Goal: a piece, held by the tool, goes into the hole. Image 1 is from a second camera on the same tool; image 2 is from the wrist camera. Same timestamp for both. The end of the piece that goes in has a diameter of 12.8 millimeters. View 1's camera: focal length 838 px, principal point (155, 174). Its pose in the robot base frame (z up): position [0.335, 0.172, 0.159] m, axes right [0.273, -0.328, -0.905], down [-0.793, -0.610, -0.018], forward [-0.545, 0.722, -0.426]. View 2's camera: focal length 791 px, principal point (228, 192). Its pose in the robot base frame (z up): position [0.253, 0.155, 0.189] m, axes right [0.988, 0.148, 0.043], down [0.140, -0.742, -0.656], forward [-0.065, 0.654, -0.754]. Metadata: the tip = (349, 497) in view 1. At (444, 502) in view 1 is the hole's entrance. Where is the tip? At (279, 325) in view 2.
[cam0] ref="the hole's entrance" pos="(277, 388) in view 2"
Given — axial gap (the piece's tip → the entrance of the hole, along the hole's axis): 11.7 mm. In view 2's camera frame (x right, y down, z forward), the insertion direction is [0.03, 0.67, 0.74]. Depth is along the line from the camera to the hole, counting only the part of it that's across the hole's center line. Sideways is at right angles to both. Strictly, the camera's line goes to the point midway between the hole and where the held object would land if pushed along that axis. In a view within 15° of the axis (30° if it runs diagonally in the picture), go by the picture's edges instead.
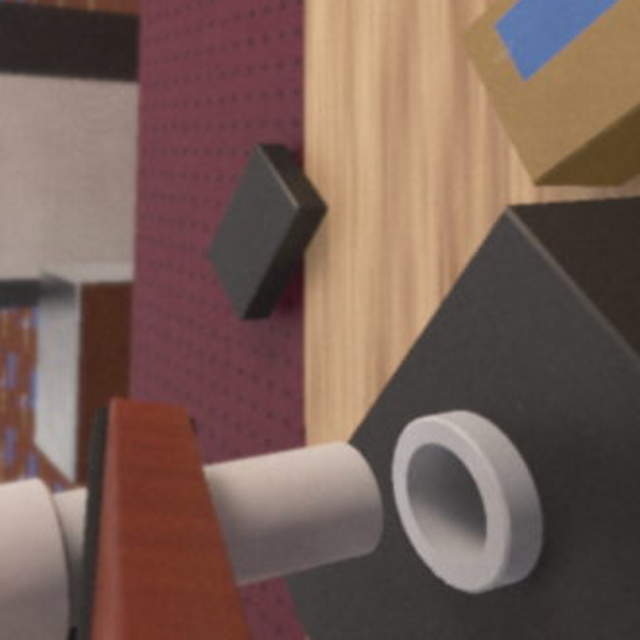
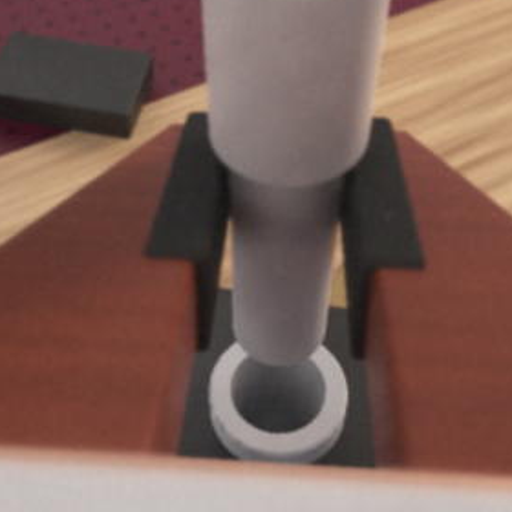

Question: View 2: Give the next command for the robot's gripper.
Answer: Move the piece 3 mm towards the camera. Then guide it straight in.
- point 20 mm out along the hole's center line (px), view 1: (305, 535)
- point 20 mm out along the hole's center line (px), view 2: (280, 313)
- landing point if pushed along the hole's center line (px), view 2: (277, 367)
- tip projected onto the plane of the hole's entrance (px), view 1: (427, 479)
